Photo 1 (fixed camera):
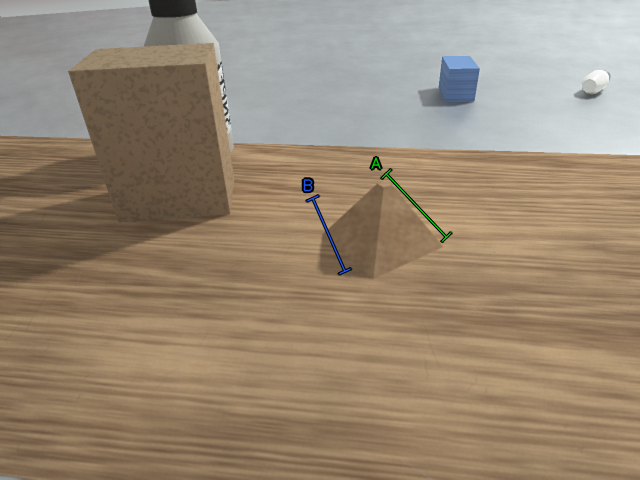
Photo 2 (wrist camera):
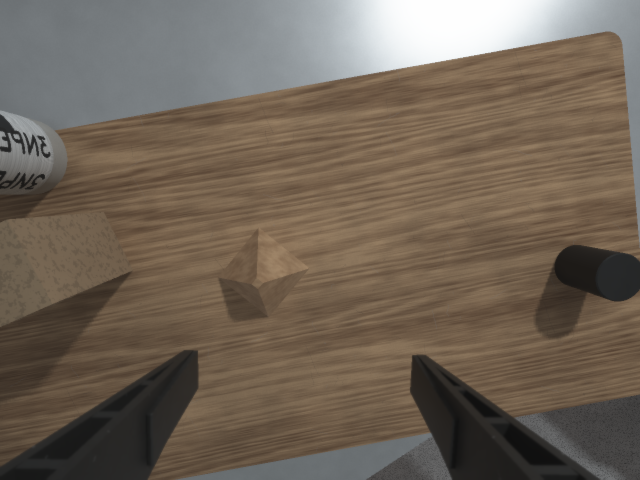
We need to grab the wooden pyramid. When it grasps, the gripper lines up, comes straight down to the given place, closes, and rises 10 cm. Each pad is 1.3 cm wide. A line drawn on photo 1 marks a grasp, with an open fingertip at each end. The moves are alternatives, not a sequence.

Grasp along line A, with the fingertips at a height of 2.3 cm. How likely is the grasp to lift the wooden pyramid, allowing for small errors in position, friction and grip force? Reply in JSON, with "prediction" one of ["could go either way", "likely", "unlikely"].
{"prediction": "unlikely"}

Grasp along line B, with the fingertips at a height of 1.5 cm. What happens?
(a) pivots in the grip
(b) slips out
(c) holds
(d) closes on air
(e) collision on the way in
d
